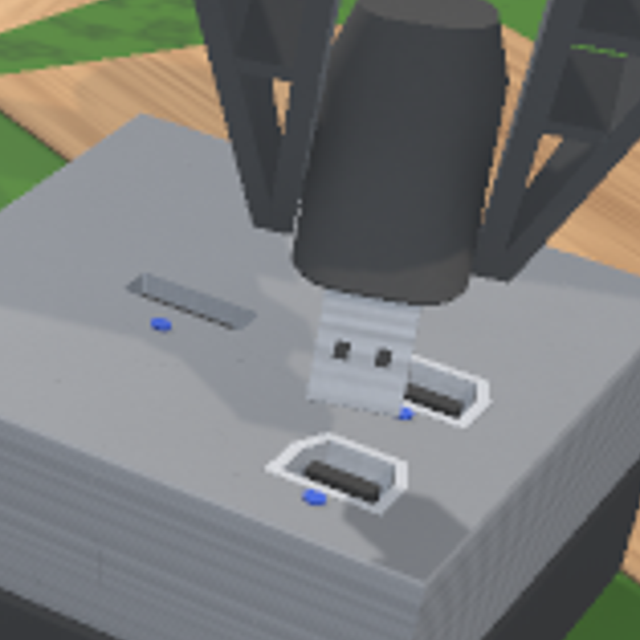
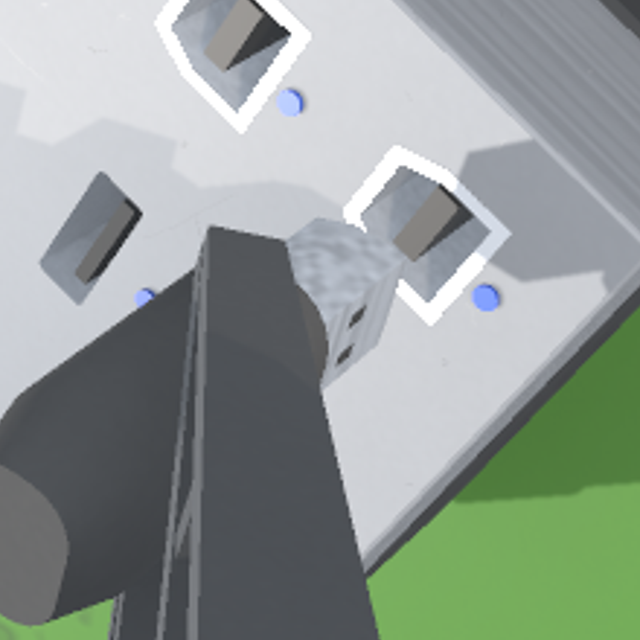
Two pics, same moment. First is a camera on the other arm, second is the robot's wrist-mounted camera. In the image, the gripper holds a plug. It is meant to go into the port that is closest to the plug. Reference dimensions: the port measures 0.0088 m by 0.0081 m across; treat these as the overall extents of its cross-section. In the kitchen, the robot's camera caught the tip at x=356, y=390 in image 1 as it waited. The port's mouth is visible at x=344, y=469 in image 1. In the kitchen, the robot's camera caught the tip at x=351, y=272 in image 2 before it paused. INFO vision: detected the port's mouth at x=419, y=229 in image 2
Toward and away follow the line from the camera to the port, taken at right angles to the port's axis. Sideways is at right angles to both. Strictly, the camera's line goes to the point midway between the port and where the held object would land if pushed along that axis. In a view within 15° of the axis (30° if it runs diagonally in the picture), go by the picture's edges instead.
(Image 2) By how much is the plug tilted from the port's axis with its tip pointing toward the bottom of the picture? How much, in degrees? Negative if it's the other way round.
-1
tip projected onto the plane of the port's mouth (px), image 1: x=339, y=464
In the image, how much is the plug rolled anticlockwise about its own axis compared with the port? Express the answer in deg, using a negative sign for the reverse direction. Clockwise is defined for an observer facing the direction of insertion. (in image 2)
16
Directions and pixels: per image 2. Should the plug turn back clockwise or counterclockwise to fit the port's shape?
clockwise
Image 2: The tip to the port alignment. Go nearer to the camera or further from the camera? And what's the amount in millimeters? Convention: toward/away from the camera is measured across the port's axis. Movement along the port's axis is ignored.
0.8 mm nearer
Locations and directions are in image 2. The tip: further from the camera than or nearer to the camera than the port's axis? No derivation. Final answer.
further
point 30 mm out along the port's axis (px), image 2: x=174, y=409
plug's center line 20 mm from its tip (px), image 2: x=183, y=405
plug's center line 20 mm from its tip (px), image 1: x=394, y=192
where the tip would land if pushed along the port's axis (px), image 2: x=409, y=230
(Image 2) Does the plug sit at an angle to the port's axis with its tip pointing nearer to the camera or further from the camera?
nearer
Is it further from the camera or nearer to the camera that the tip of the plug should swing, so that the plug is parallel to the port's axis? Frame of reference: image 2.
further
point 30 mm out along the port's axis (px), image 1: x=414, y=175
